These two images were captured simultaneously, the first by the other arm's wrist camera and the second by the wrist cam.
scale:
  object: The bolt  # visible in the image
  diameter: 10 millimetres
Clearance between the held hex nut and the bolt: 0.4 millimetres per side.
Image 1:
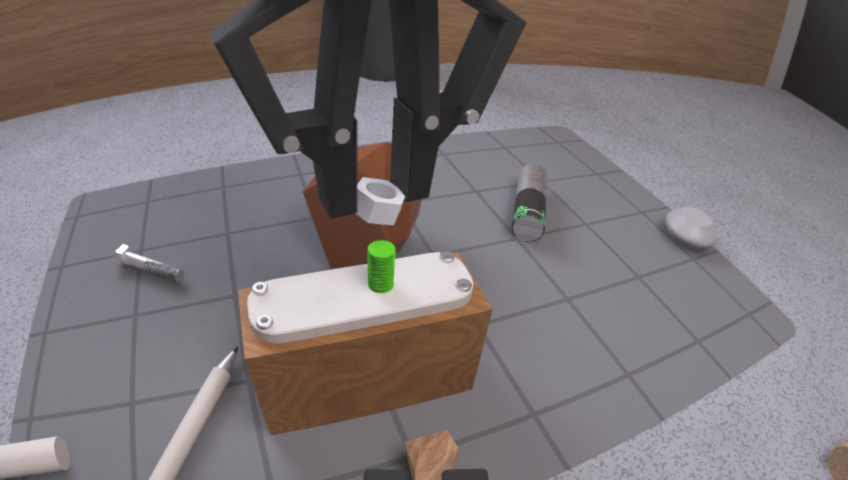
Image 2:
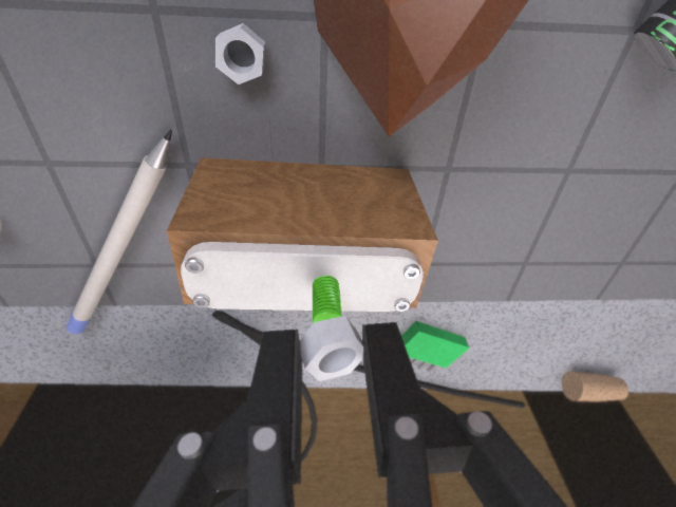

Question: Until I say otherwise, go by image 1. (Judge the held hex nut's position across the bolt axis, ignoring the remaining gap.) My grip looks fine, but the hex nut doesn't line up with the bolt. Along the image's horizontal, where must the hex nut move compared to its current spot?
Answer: To the right of it.

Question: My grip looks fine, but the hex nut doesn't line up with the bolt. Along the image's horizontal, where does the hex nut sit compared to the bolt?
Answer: To the left of it.

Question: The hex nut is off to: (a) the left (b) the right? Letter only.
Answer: a

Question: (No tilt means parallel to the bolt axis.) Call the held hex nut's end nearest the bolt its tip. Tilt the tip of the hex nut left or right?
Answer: Right

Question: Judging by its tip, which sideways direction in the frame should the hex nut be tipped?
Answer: Right

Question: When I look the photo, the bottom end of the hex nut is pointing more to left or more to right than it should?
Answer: left

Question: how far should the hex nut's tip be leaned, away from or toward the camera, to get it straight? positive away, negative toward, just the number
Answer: +5°

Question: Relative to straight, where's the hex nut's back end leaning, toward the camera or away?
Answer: It's leaning away from the camera.

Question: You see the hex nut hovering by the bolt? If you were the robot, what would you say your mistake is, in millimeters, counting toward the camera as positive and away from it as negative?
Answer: -6 mm

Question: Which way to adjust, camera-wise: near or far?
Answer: Near.

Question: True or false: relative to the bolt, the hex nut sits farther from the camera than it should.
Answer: True
